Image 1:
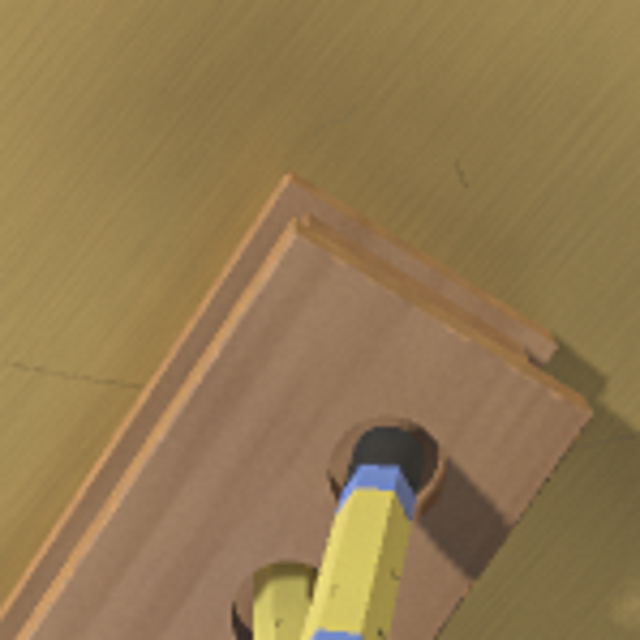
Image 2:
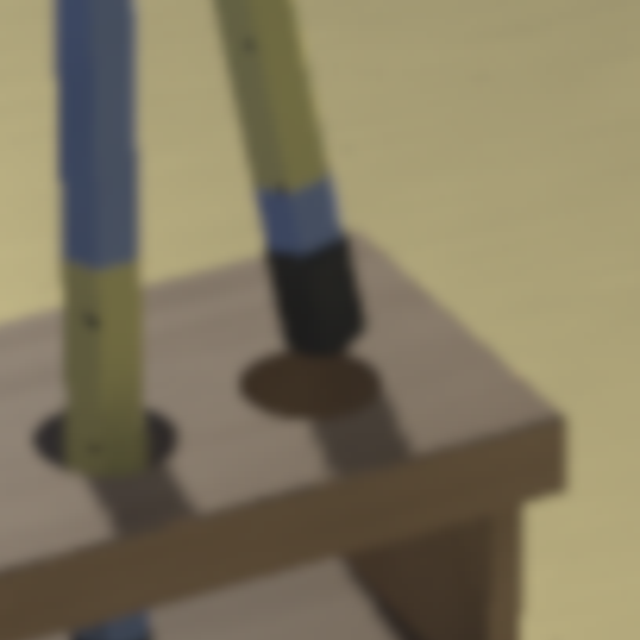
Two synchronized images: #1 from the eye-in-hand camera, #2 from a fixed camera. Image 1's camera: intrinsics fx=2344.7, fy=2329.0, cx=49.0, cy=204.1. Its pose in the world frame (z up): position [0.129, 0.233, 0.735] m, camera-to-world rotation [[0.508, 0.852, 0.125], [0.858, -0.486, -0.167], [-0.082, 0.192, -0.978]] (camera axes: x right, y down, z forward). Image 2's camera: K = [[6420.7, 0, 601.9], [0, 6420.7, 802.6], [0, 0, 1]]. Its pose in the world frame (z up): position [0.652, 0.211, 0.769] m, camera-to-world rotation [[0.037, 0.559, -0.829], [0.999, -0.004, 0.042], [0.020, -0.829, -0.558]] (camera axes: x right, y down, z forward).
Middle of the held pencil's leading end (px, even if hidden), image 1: (389, 454)
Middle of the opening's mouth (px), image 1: (387, 472)
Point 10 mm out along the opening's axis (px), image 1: (393, 503)
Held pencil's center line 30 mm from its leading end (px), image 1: (357, 583)
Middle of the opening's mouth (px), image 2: (310, 384)
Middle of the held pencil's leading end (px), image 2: (326, 341)
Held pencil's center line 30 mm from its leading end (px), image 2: (258, 17)
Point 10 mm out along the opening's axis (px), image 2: (309, 276)
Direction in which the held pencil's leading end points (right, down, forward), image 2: [0.16, 0.81, 0.56]
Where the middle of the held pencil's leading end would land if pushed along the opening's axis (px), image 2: (326, 369)
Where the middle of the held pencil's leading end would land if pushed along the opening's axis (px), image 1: (387, 447)
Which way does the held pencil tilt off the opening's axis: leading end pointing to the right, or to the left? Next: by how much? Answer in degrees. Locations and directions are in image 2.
Right, 10°
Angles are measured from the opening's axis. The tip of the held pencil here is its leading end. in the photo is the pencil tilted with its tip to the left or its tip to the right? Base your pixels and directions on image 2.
right
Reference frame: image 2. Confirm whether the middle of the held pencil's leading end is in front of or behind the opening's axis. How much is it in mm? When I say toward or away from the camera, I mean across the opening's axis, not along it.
Behind, 2.3 mm
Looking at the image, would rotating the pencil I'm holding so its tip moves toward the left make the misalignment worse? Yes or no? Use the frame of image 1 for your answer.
No
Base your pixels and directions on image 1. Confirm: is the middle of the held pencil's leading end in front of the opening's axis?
Yes
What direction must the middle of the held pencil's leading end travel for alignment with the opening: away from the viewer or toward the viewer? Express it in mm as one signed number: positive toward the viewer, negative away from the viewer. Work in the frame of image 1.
-2.6
